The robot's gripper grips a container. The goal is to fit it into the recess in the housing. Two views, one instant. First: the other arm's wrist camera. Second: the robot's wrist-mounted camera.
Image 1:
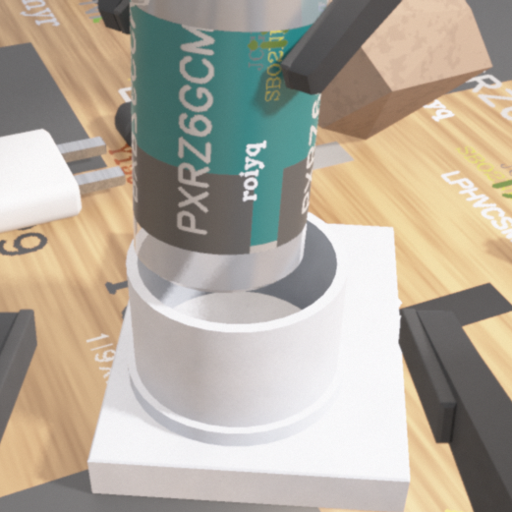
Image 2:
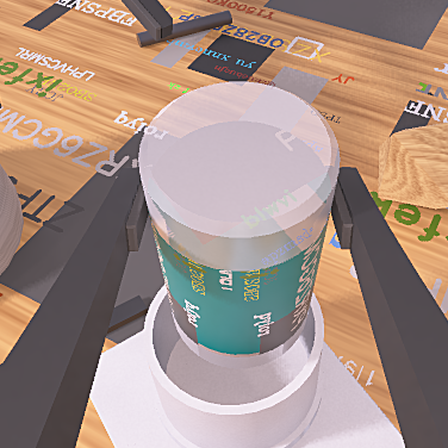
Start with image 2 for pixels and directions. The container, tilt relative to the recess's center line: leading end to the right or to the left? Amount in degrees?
1.4° left
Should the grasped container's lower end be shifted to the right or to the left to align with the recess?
Left
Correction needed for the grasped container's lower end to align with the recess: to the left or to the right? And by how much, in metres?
0.0025 m left
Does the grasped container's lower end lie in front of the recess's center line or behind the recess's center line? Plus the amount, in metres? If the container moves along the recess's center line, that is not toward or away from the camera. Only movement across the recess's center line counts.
0.0046 m behind
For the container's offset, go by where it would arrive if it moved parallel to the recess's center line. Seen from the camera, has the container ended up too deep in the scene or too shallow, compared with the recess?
Too deep
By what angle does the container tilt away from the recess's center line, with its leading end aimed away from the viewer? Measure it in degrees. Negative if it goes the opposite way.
6.9
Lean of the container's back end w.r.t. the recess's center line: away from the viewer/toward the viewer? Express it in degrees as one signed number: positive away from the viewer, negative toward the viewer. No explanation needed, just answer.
-6.9
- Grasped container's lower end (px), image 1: (218, 251)
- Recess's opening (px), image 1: (237, 258)
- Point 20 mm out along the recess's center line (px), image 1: (238, 189)
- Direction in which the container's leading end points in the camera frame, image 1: [-0.07, 0.80, 0.60]
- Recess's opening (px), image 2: (234, 325)
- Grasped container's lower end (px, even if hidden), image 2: (240, 304)
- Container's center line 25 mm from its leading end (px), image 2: (240, 264)
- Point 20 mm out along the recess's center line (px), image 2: (231, 289)
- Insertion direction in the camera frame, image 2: [0.00, 0.67, 0.74]
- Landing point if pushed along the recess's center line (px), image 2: (241, 311)
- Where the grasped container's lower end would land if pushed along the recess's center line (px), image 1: (219, 264)
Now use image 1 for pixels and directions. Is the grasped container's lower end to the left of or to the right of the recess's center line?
Left
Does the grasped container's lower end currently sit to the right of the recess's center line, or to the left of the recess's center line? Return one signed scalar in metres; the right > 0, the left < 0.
-0.0046
